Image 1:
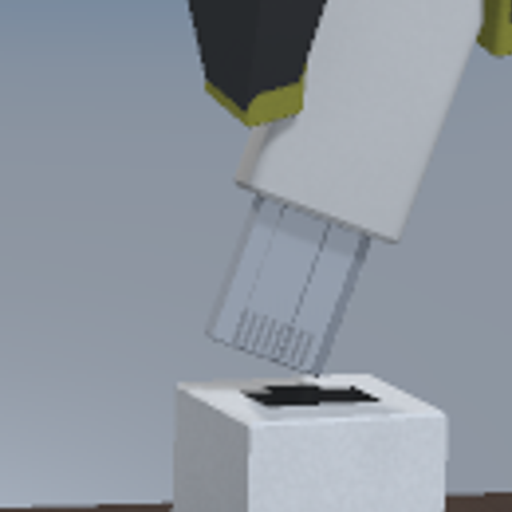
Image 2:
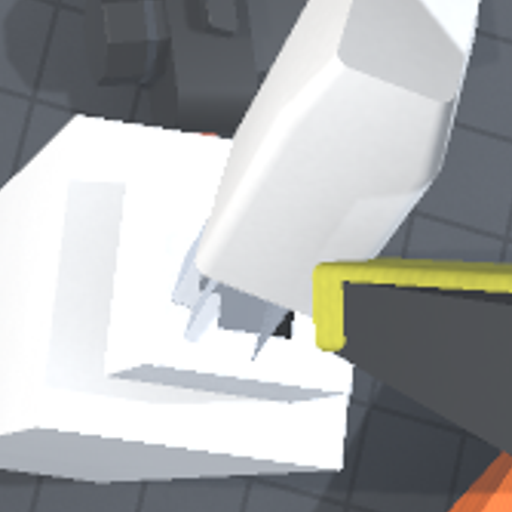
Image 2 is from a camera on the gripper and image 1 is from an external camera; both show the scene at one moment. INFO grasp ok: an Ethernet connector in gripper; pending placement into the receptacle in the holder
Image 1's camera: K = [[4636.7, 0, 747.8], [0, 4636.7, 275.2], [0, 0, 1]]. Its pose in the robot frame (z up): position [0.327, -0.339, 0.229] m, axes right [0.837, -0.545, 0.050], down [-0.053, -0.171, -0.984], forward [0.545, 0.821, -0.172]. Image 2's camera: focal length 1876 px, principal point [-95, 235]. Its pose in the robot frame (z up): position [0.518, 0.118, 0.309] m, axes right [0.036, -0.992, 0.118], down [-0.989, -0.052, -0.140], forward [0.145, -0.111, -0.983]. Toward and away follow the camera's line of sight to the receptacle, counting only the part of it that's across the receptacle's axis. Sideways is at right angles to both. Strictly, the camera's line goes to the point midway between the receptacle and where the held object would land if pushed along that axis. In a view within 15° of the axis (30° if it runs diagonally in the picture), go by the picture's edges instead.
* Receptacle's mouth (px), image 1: [310, 396]
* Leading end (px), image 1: [261, 356]
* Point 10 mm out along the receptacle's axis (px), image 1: [314, 298]
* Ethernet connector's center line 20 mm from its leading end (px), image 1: [331, 168]
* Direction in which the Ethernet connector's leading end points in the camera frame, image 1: [-0.35, 0.94, -0.02]
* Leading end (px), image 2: [231, 301]
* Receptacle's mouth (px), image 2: [261, 270]
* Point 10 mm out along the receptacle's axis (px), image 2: [294, 256]
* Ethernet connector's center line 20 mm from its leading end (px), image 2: [299, 195]
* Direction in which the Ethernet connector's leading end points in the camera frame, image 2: [-0.14, 0.48, 0.87]
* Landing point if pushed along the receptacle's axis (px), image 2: [220, 305]
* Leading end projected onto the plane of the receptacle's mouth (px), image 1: [260, 391]
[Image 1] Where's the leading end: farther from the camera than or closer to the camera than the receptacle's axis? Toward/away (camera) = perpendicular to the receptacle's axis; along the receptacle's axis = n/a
Farther
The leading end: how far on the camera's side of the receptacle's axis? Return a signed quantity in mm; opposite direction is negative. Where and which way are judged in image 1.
-1.8
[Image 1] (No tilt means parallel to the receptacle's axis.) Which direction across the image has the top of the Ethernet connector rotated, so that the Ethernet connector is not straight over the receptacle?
Right
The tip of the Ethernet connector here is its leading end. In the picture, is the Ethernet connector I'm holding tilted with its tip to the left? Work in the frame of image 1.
Yes
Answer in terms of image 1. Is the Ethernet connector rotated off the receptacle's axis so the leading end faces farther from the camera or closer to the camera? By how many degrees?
9.2° closer
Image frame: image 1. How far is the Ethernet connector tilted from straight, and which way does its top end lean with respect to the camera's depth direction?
9.2 degrees, top end away from the camera
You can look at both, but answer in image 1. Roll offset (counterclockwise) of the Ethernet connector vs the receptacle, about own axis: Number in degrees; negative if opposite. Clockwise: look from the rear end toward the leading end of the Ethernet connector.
-15.0
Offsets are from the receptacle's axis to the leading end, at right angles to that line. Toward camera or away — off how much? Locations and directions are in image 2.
5.1 mm toward the camera.
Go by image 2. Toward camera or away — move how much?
5.1 mm away from the camera.
